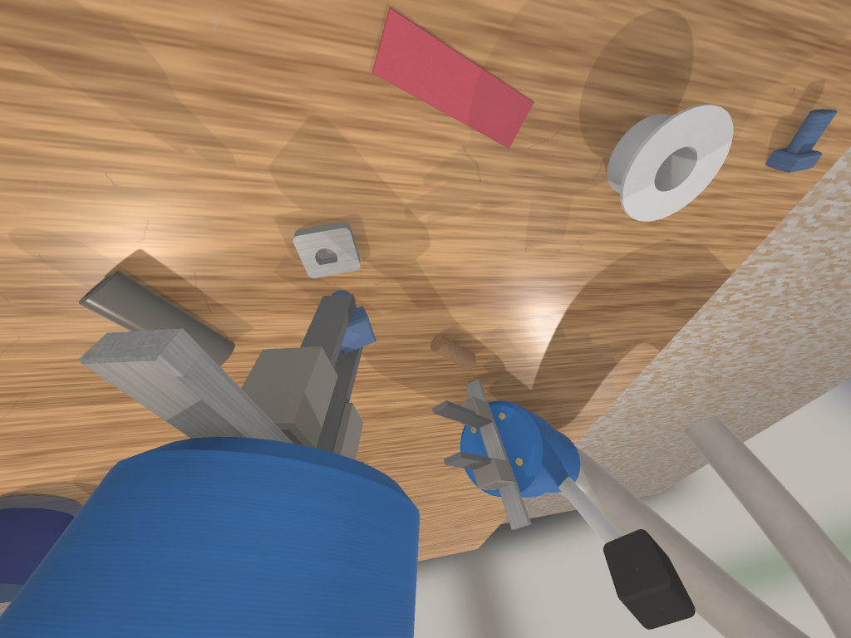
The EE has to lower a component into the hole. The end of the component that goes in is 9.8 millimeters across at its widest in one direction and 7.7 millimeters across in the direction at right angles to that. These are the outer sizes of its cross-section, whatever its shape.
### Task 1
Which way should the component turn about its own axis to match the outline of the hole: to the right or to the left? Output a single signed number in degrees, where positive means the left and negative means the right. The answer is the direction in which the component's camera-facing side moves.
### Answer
-1

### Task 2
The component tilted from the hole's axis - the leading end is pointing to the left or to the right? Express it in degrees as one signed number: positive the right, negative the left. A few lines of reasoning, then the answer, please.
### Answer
Leading end at (340, 299)
20 mm back along its center line: (351, 327)
If it were straight, that would be at (339, 330)
The difference has a component of 11.8 px to the right
At about 2.67 px/mm, that's 11.8 / 2.67 = 4.4 mm
Its tail end leans asin(4.4 / 20) = 13° that way, so its leading end points to the left
Final answer: -13

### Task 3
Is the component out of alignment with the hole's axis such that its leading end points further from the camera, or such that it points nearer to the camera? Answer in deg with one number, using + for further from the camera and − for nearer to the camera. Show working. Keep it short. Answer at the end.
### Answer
Leading end at (340, 299)
20 mm back along its center line: (351, 327)
If it were straight, that would be at (339, 330)
The difference has a component of 3.6 px nearer to the camera
At about 1.89 px/mm, that's 3.6 / 1.89 = 1.9 mm
Its tail end leans asin(1.9 / 20) = 5° that way, so its leading end points further from the camera
Final answer: 5

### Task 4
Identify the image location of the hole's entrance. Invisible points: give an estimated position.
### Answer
(326, 258)

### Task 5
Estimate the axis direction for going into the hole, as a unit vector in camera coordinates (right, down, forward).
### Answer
[-0.19, -0.67, 0.72]

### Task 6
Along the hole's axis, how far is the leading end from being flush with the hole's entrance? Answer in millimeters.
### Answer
33.0 mm

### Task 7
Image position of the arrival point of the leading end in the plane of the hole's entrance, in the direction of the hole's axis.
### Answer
(342, 259)
